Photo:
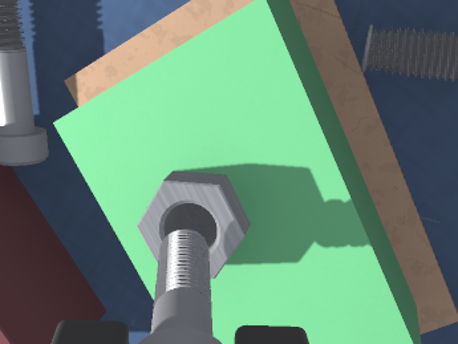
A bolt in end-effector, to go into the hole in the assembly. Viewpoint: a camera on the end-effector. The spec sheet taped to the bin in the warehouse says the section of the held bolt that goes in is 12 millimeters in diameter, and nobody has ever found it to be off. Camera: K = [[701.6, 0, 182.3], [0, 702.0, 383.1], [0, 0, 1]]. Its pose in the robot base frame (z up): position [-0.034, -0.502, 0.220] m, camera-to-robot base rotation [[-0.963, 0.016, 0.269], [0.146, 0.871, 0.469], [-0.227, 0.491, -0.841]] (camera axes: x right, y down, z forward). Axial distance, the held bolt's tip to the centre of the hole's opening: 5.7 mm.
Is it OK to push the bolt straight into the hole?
No. Tilt the bolt's tail end 12° left, pivoting on its tip. Shift the bolt 3.1 mm up in the image. Then push it straight in.
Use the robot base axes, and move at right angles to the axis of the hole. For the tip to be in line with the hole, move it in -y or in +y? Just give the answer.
-y
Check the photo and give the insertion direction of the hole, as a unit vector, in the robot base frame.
[0.00, 0.00, -1.00]
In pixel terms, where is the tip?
(184, 251)
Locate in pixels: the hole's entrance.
(189, 231)
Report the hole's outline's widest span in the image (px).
55
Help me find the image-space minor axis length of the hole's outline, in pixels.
51
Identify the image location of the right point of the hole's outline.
(216, 233)
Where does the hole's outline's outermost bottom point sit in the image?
(189, 257)
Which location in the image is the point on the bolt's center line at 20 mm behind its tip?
(183, 286)
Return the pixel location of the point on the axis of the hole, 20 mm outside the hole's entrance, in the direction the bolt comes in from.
(169, 259)
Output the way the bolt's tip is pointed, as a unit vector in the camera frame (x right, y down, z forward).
[0.01, -0.53, 0.85]
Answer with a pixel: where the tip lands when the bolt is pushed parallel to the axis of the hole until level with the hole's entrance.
(189, 243)
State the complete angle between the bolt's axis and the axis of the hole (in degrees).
12
